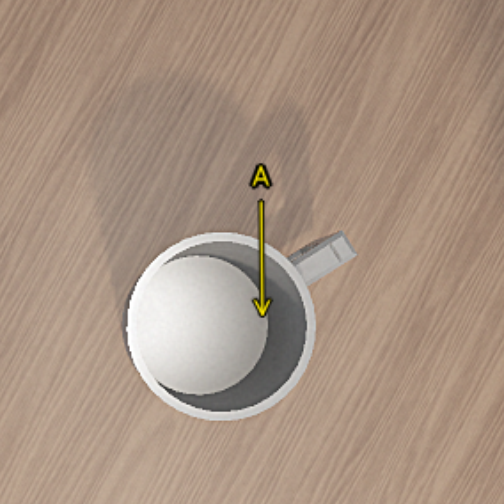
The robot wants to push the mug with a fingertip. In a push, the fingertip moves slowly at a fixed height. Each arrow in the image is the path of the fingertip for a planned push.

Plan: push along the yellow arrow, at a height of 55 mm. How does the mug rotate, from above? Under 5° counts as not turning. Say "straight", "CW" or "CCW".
CW
